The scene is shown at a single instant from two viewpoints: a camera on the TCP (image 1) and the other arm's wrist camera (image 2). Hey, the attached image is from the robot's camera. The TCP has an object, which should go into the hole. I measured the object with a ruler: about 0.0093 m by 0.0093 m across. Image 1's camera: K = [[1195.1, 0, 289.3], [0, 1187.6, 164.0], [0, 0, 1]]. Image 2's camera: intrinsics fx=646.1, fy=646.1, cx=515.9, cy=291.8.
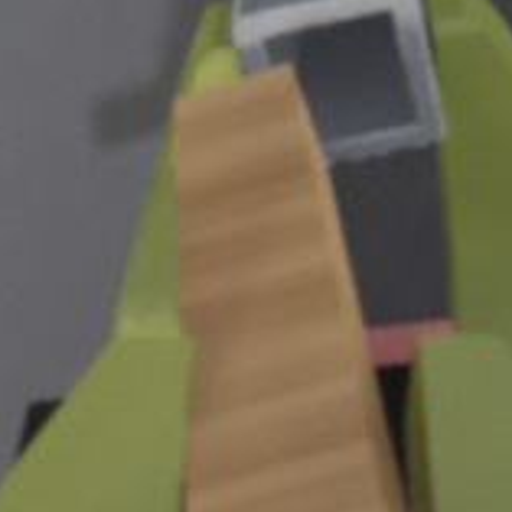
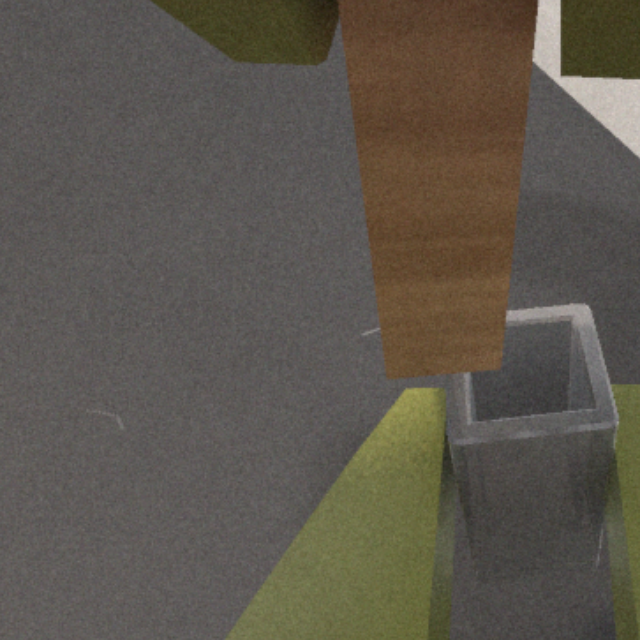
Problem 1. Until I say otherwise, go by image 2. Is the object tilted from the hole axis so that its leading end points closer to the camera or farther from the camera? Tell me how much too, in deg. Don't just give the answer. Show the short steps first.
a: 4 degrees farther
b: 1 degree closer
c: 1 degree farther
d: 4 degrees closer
If it were straight, the object would be seen about 42° from end-on
It's seen about 38° from end-on
Its back end leans 42 - 38 = 4° closer to the camera, so its leading end points farther from the camera
=> a
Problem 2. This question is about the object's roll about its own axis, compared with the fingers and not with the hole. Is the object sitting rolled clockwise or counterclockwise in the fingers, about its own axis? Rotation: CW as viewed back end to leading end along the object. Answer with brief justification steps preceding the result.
Across its leading end, its midline runs from [385, 334] to [493, 325]
Square in the fingers, that would run from [386, 322] to [493, 337]
So it's rolled about 16° counterclockwise
=> counterclockwise
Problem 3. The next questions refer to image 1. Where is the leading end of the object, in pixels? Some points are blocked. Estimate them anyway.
[250, 130]
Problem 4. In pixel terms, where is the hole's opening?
[341, 84]
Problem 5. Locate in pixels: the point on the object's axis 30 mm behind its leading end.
[287, 395]
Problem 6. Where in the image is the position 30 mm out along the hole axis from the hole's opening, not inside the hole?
[349, 303]
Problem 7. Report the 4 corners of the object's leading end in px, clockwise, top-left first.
[173, 99], [289, 62], [324, 160], [213, 195]
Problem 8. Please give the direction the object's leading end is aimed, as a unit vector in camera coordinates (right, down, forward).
[-0.10, -0.53, 0.84]
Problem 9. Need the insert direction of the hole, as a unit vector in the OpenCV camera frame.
[0.02, -0.50, 0.87]
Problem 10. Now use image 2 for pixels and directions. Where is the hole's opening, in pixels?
[524, 365]
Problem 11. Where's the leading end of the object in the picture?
[439, 329]
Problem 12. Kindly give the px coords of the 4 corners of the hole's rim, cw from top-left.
[464, 328], [571, 317], [592, 406], [471, 419]
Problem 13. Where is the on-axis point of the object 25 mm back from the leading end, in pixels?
[434, 61]
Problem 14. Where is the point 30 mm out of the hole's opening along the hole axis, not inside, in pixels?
[513, 53]
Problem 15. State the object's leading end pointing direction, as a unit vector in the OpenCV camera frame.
[-0.08, 0.66, 0.75]
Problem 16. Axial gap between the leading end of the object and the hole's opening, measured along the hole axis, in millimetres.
5.7 mm
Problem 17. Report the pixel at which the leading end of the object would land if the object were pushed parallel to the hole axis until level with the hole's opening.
[446, 370]
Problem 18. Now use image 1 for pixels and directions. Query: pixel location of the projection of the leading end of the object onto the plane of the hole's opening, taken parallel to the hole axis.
[254, 98]
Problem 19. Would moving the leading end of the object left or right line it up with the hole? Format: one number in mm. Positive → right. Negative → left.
7.1
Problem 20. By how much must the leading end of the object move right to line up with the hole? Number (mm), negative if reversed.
7.1
